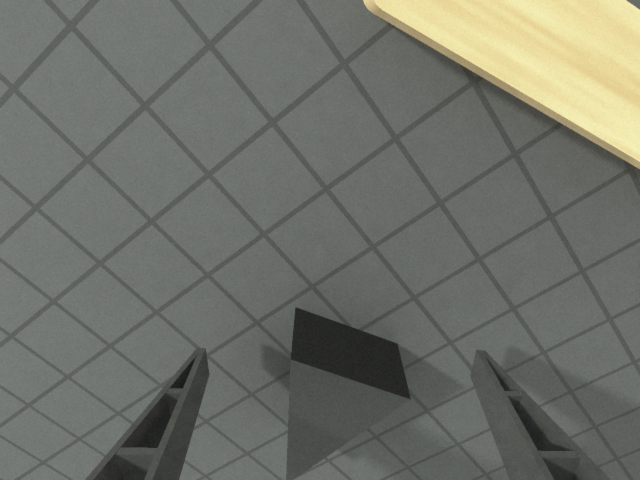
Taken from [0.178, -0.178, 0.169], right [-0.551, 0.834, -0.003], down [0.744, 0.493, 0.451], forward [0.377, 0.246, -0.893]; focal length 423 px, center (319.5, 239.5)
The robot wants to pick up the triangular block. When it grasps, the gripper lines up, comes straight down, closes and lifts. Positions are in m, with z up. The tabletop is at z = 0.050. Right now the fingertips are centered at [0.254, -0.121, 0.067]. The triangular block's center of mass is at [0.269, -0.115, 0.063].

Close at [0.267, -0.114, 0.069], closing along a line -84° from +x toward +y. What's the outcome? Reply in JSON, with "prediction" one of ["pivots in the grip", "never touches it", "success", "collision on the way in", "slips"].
{"prediction": "success"}
